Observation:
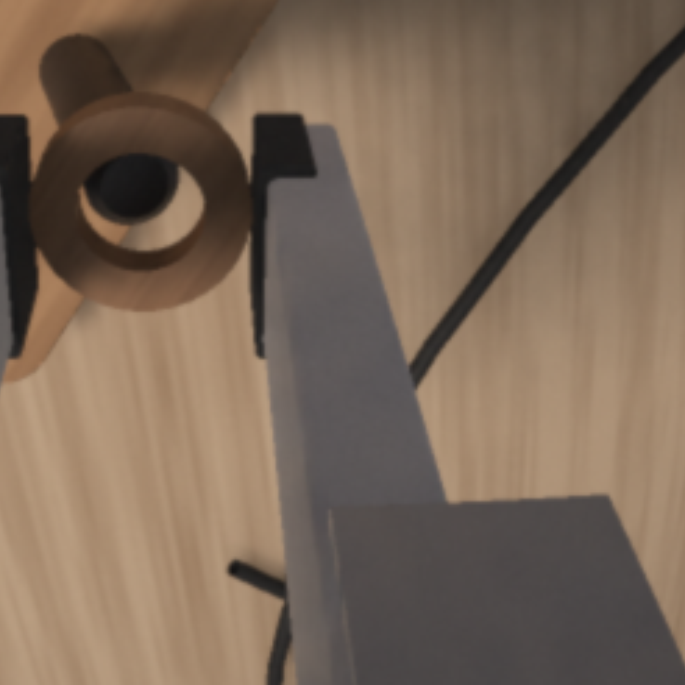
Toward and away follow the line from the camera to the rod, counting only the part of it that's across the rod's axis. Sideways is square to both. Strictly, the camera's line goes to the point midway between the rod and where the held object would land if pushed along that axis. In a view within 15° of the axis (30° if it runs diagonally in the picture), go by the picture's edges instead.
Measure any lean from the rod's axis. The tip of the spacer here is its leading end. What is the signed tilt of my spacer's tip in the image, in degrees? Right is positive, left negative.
13°
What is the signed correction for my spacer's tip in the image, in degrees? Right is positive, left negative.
-13°
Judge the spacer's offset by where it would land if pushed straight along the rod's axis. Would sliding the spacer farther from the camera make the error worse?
No
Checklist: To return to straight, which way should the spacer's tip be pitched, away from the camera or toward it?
The tip should be pitched 6° toward the camera.
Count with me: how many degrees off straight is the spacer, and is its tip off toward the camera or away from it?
6 degrees, away from the camera.
